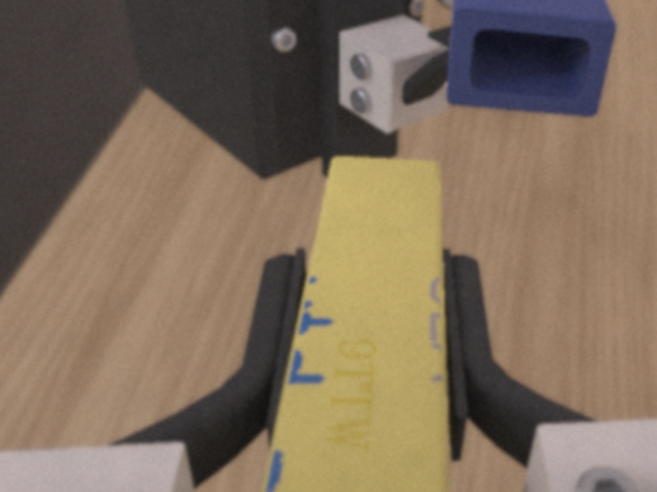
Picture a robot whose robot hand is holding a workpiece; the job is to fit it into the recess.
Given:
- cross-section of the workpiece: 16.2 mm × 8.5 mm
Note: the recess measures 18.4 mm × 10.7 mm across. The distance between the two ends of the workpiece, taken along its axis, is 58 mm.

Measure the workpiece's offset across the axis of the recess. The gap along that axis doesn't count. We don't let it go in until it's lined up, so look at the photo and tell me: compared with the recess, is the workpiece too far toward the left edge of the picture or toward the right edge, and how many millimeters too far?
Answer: Toward the left edge, 22 mm
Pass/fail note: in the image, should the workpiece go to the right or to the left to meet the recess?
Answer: To the right
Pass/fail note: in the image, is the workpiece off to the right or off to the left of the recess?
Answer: Off to the left
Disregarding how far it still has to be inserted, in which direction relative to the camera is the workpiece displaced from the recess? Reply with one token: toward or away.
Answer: away
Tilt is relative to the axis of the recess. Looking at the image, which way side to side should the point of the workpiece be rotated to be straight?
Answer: Right
